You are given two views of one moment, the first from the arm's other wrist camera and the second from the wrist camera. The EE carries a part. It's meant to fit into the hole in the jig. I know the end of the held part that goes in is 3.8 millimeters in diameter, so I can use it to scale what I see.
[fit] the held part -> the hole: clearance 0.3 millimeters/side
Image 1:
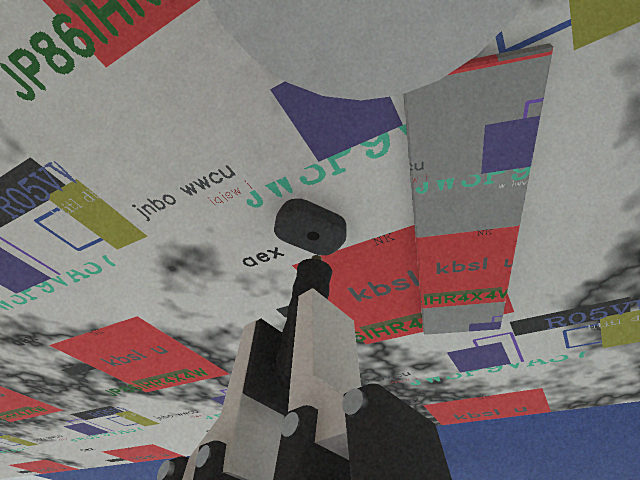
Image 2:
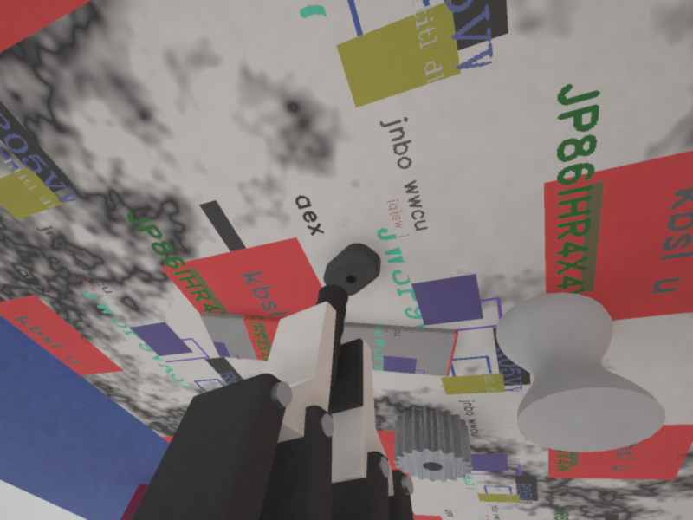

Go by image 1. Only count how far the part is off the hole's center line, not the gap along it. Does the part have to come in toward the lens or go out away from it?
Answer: in

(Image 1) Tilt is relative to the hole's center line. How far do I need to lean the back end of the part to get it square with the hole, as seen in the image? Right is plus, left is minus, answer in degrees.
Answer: 5°

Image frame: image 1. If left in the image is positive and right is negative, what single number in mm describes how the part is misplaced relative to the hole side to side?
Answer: -1.9 mm
